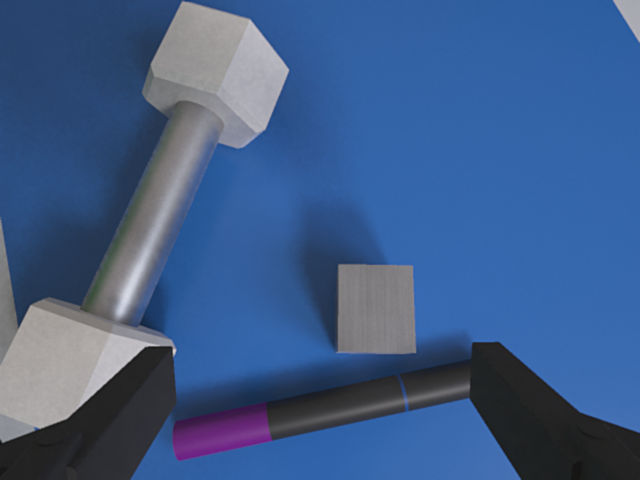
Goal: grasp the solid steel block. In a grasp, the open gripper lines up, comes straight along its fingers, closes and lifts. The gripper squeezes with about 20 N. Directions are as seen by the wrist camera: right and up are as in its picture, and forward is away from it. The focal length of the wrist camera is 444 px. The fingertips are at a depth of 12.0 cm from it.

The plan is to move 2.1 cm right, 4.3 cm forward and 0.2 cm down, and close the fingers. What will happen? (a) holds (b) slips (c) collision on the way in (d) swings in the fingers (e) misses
e

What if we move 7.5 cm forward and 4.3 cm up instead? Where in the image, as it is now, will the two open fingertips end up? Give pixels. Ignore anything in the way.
[230, 225] and [412, 222]

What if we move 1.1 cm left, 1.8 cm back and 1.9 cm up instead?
[99, 315] and [448, 310]
